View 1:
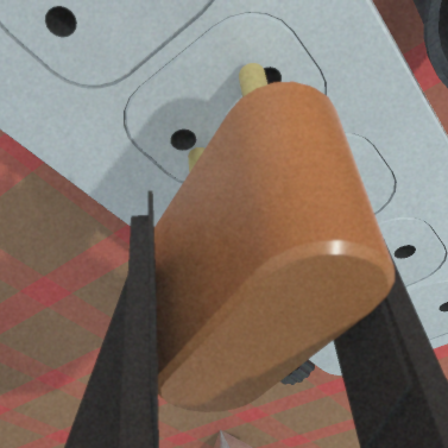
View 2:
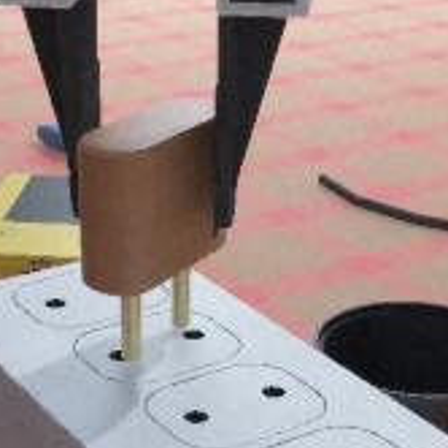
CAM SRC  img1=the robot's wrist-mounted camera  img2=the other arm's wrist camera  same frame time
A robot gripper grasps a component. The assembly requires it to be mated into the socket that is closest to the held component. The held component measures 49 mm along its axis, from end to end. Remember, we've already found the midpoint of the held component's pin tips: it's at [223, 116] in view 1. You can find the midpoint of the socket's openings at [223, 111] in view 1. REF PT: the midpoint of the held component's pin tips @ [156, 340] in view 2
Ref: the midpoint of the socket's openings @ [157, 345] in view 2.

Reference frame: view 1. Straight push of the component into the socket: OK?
Not yet. Roll the component 24° clockwise, as seen from its rear end. Then push it straight in.

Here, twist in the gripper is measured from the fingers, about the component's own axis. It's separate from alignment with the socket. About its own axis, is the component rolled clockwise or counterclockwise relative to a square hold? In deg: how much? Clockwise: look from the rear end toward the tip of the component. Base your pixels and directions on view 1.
26° clockwise
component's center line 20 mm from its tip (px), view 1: [234, 191]
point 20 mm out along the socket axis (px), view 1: [234, 185]
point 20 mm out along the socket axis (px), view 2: [156, 261]
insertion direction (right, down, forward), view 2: [-0.01, 0.89, 0.45]
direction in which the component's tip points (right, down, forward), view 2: [-0.02, 0.89, 0.46]
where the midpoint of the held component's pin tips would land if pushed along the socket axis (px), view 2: [156, 345]
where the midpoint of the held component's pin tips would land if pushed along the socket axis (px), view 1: [222, 112]

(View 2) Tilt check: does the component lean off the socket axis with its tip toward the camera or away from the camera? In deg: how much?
0°
